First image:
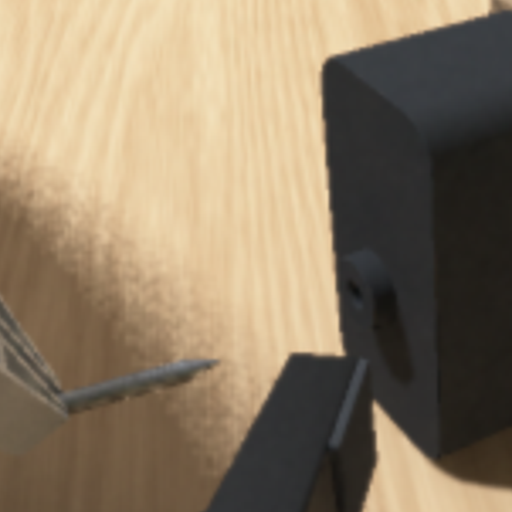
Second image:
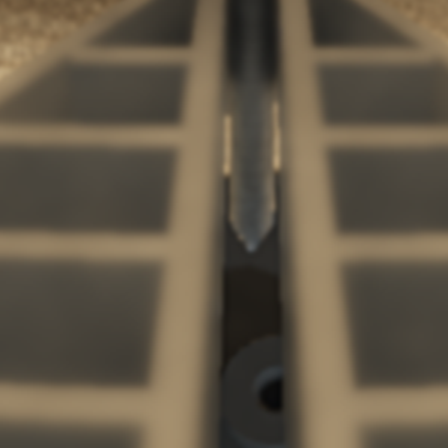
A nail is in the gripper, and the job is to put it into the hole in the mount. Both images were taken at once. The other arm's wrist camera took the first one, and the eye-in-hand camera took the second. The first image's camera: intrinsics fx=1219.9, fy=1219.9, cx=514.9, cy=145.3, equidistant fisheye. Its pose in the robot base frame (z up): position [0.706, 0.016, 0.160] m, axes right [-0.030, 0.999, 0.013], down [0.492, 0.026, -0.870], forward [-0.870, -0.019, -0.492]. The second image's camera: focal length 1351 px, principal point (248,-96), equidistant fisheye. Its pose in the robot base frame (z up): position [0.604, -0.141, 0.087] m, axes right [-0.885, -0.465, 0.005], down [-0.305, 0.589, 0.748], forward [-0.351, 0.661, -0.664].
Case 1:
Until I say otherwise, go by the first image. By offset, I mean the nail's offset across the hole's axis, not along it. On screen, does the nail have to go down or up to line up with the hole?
Up
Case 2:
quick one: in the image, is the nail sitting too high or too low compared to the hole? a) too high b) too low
b
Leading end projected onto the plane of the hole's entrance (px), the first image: (353,311)
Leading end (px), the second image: (251,248)
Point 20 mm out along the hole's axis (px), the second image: (250,319)
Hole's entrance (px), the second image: (277,389)
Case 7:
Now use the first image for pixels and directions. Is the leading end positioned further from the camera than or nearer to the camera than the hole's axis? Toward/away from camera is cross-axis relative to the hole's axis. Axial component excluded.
Further
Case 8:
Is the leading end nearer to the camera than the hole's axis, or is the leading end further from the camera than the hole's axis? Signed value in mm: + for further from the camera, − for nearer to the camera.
3.8
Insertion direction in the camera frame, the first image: [0.82, -0.27, 0.50]
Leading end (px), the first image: (218,361)
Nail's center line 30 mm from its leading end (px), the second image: (252,64)
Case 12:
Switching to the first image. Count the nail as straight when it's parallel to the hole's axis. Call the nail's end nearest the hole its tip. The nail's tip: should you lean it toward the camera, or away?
away
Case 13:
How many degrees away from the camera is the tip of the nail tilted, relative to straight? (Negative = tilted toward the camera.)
-8°
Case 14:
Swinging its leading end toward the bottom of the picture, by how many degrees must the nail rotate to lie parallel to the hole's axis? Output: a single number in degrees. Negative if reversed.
-4
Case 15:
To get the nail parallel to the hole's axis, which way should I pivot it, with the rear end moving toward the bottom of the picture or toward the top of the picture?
Down
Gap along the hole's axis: 26.7 mm
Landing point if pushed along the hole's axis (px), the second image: (286,352)
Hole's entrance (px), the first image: (355,294)
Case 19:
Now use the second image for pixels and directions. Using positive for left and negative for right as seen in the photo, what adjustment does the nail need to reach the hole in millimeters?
+2.4 mm
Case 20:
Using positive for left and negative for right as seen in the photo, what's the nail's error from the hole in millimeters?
-2.4 mm
